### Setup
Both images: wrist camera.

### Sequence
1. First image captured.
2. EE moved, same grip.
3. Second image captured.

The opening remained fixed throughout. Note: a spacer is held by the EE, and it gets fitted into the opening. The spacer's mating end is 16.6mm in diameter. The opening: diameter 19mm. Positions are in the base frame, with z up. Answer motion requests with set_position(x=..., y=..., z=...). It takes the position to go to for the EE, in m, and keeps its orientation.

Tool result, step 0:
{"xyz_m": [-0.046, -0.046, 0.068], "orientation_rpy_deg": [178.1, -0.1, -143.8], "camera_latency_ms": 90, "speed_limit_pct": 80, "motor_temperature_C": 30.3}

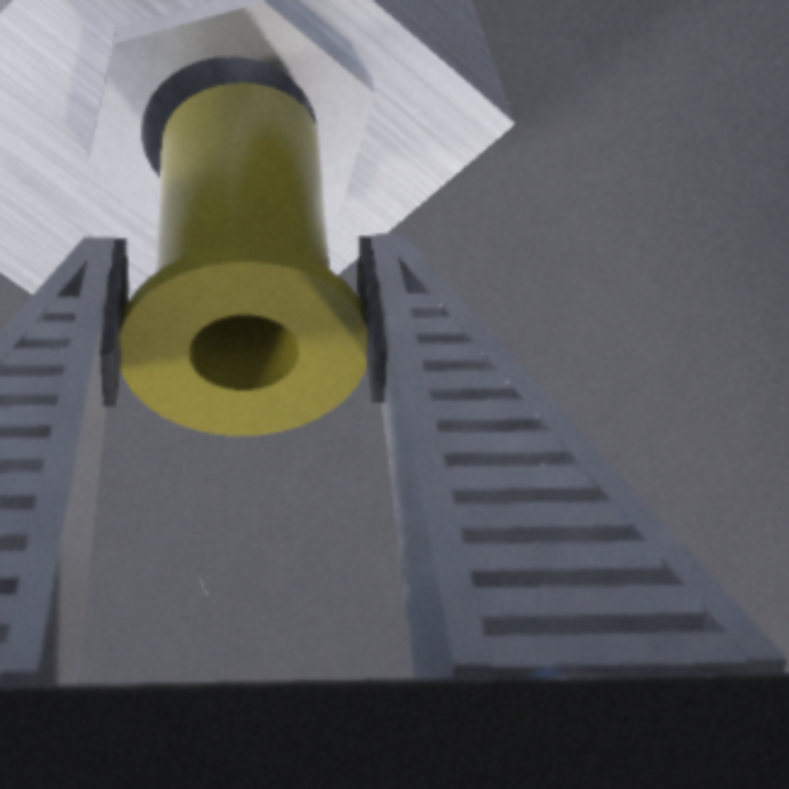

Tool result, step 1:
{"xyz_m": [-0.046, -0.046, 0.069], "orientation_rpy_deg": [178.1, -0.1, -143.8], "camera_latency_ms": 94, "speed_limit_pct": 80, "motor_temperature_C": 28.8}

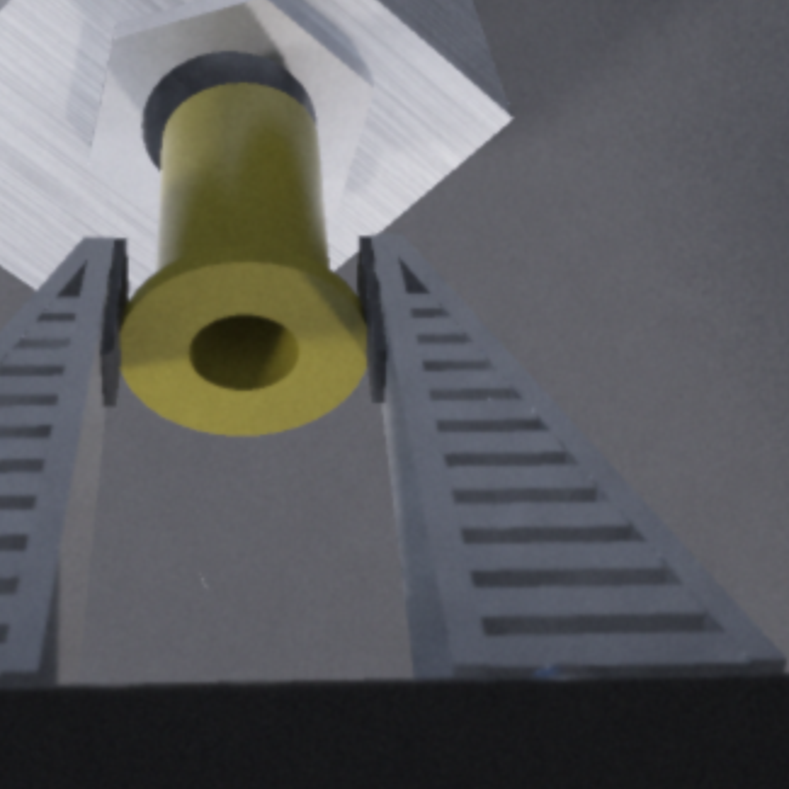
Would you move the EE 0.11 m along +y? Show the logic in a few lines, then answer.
Now at [-0.046, -0.046, 0.069]
Move by [0.000, 0.110, 0.000]
x: -0.046 + 0.000 = -0.046
y: -0.046 + 0.110 = 0.064
z: 0.069 + 0.000 = 0.069
So: set_position(x=-0.046, y=0.064, z=0.069)
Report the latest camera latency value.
94 ms
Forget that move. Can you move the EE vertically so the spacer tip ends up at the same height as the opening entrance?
set_position(x=-0.046, y=-0.046, z=0.065)
